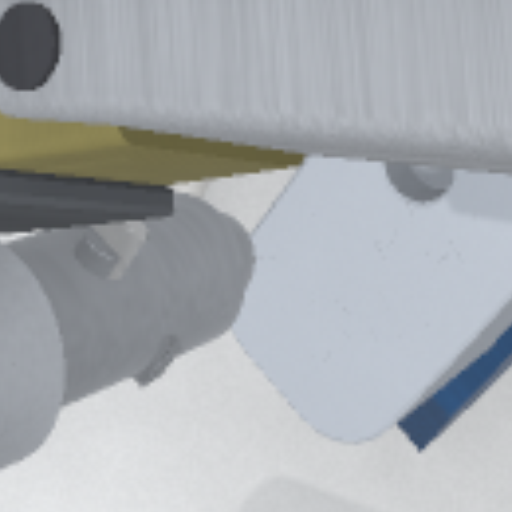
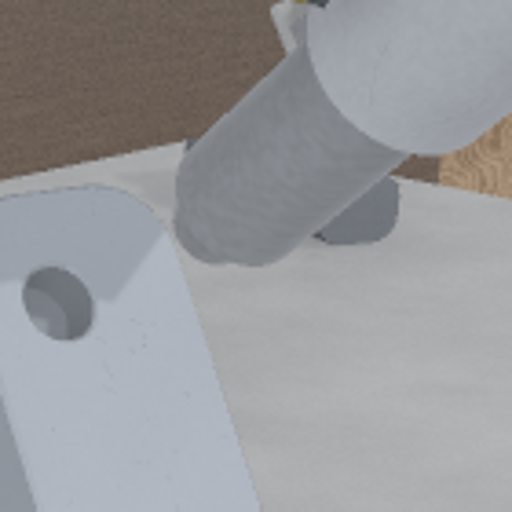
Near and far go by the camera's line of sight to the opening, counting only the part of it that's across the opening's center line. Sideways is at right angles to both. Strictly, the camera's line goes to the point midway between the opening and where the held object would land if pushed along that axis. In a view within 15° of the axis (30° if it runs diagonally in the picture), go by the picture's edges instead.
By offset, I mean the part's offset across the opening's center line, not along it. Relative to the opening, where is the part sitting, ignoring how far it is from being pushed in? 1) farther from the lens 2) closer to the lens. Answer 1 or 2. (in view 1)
1
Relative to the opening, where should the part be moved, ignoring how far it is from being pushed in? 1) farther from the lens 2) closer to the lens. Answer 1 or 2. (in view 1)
2
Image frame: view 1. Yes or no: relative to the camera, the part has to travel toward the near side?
Yes
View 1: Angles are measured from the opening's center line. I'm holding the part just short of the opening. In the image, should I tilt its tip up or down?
Up
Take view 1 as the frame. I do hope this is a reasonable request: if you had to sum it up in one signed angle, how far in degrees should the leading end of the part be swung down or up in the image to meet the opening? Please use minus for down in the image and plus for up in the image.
+3°
